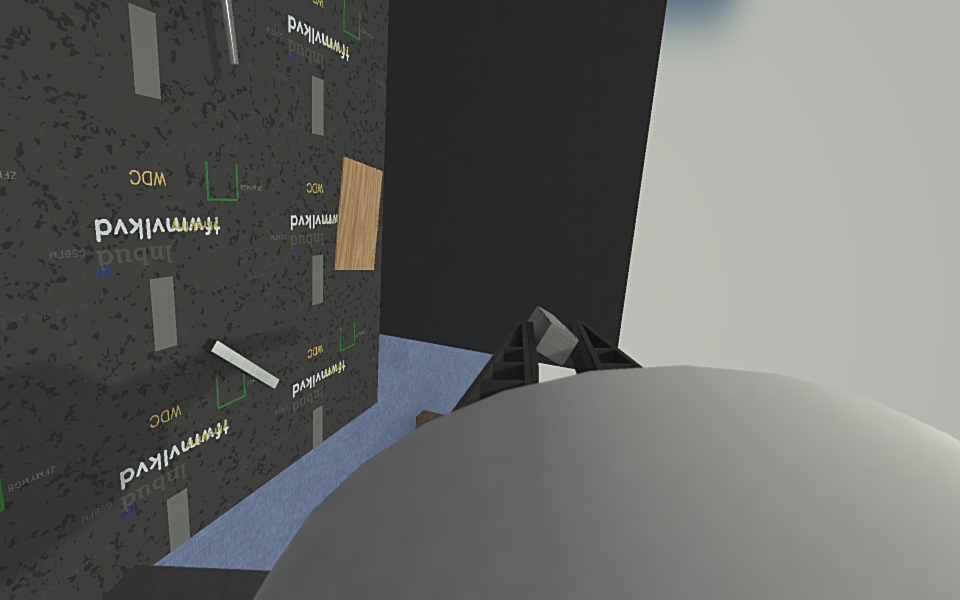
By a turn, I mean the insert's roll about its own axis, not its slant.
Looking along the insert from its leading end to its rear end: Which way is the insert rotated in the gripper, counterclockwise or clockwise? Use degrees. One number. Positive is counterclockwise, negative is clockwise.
31
